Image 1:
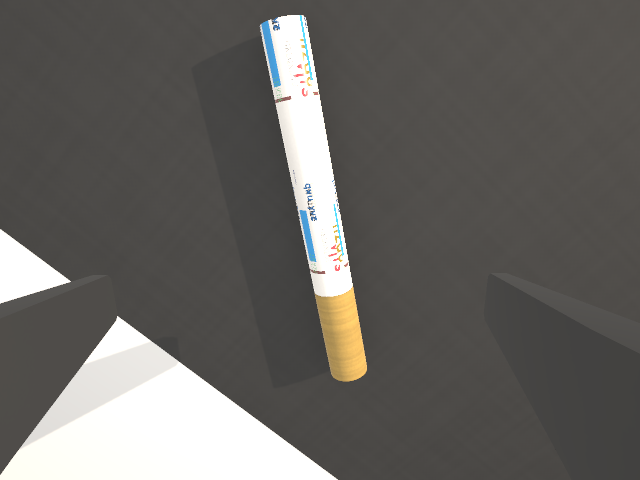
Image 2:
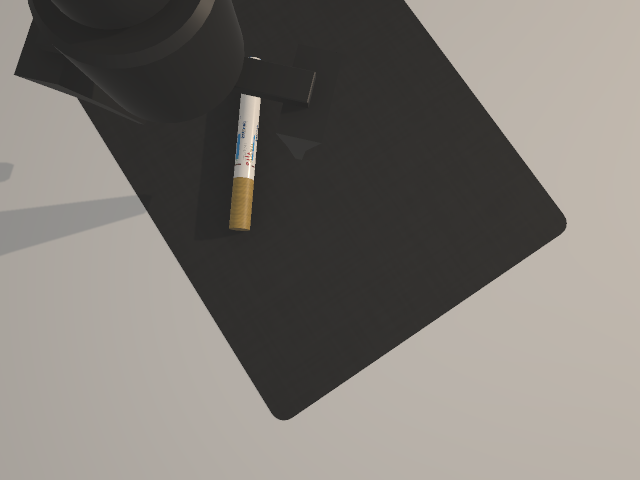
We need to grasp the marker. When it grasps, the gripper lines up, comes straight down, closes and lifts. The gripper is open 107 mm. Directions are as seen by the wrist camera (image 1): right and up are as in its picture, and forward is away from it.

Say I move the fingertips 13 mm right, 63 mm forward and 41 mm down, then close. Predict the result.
It's held firmly, and lifts cleanly.

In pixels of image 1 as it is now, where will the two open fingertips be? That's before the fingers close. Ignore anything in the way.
[215, 368] and [455, 368]
